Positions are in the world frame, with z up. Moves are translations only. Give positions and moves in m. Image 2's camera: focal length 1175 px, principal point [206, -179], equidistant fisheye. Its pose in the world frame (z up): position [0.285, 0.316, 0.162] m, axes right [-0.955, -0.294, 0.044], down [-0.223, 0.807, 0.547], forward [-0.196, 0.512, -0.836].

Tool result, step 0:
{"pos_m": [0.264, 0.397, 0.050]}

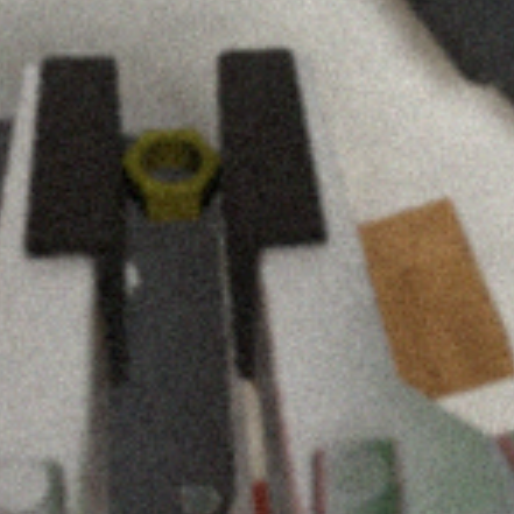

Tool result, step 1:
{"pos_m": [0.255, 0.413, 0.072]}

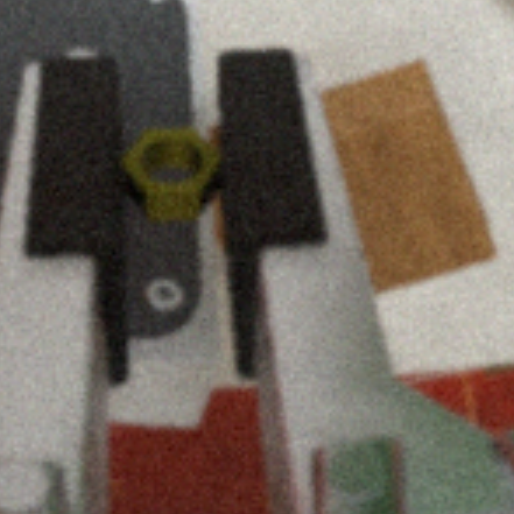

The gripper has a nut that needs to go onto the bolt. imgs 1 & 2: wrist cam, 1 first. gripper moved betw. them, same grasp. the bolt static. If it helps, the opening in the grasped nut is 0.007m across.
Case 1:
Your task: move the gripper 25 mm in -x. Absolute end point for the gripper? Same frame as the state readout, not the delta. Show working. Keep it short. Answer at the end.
Now at [0.255, 0.413, 0.072]
Move by [-0.025, 0.000, 0.000]
x: 0.255 - 0.025 = 0.230
y: 0.413 + 0.000 = 0.413
z: 0.072 + 0.000 = 0.072
Final answer: [0.230, 0.413, 0.072]
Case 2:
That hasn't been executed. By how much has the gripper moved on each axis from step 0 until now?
[-0.009, 0.016, 0.022]
